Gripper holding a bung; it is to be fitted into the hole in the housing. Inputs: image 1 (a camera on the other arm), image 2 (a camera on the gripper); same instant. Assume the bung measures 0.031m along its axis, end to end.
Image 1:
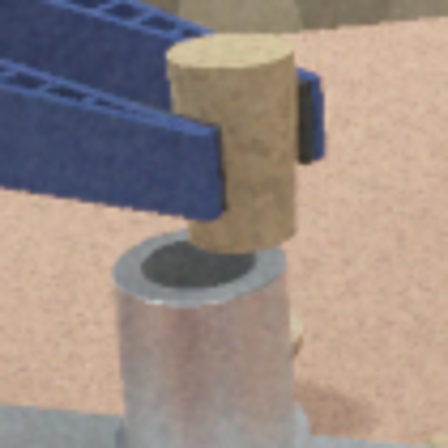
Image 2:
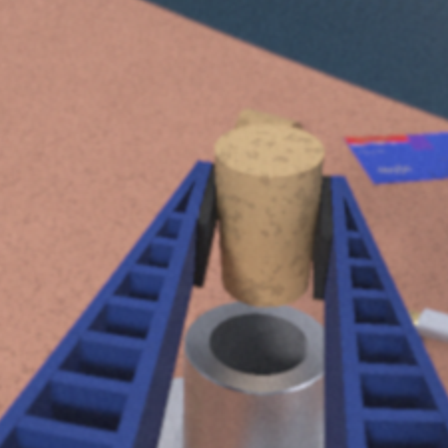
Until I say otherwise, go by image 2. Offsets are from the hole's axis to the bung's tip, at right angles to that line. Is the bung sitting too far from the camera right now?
Yes
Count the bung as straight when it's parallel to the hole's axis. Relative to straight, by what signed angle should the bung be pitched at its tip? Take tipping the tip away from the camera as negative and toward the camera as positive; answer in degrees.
+2°
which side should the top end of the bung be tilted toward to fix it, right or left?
right
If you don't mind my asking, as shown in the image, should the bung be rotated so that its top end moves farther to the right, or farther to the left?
Its top end should move 2° farther to the right.
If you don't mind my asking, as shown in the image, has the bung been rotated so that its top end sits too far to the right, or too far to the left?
Its top end sits 2° too far to the left.
